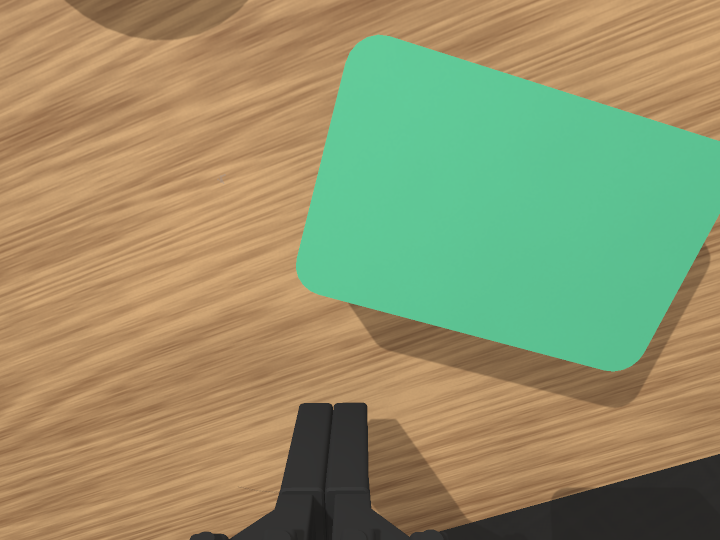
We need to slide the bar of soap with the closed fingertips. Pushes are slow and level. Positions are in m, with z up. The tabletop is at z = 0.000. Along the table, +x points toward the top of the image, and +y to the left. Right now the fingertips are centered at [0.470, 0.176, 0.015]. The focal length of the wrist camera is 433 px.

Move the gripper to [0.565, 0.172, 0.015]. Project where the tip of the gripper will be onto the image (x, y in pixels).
[342, 95]

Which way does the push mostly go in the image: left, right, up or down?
up

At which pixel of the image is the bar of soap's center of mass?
[493, 212]

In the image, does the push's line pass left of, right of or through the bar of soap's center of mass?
Left of it

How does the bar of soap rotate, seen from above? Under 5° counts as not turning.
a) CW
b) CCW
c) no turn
a
